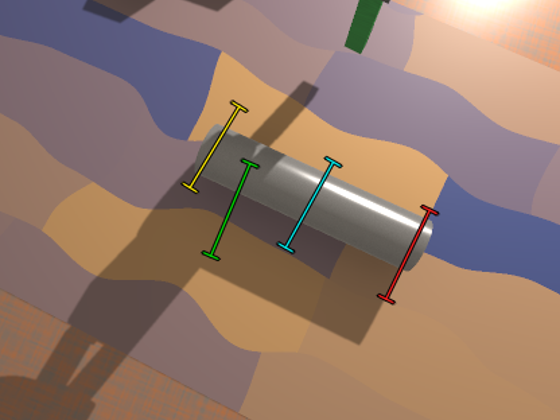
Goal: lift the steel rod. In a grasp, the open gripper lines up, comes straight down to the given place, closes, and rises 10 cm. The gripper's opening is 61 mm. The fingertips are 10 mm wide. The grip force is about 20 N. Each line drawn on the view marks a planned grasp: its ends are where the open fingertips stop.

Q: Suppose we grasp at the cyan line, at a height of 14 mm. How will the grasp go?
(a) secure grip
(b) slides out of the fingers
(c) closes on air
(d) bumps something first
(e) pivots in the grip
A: a
